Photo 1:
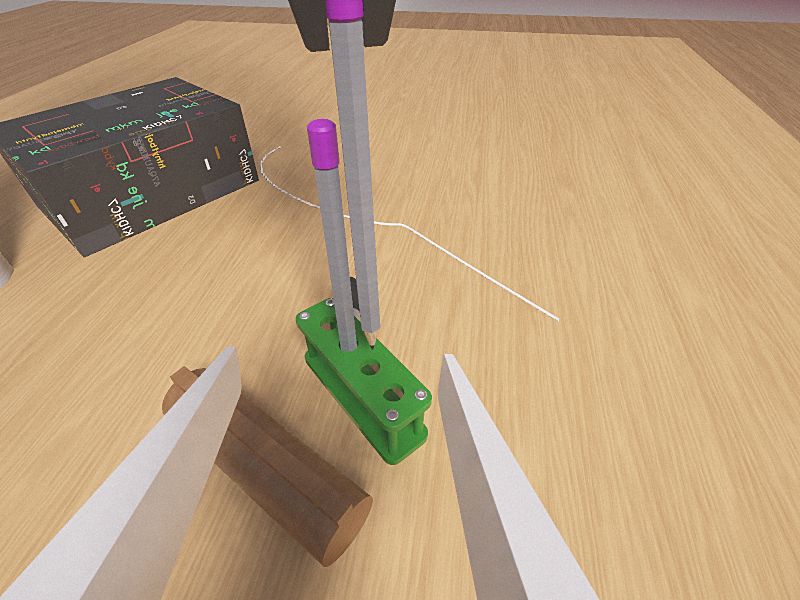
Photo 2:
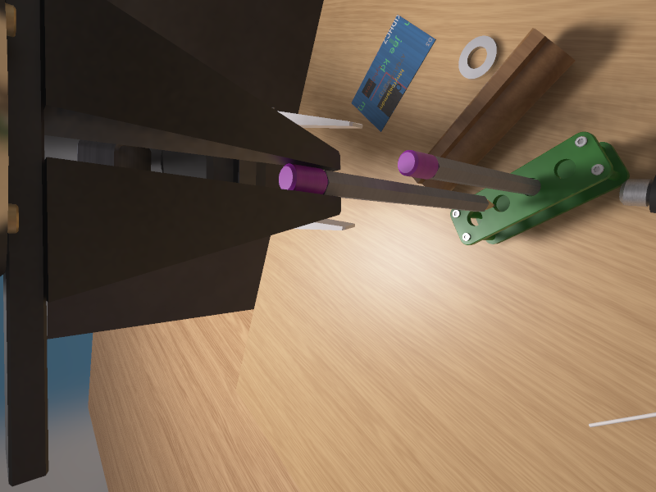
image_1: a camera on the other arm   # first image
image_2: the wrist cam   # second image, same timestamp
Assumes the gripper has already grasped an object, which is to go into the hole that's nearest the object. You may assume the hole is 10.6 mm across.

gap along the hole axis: 12.0 mm
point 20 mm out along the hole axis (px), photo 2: (485, 201)
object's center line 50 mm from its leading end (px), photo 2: (448, 199)
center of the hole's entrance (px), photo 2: (501, 203)
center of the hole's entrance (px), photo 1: (369, 366)
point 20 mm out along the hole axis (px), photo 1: (367, 341)
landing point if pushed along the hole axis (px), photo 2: (503, 206)
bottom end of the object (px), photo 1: (372, 348)

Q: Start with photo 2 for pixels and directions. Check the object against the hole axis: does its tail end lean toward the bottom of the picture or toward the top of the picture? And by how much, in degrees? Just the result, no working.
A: up, 1°

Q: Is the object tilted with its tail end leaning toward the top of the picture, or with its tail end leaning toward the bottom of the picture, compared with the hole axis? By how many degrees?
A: up, 1°
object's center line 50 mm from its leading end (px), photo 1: (365, 269)

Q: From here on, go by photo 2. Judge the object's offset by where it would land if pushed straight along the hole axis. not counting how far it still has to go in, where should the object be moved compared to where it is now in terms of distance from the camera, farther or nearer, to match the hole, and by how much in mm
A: farther, 1.8 mm
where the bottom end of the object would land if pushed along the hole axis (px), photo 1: (373, 363)

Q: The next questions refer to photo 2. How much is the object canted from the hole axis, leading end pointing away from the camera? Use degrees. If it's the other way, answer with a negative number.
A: 1
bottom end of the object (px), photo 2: (494, 205)
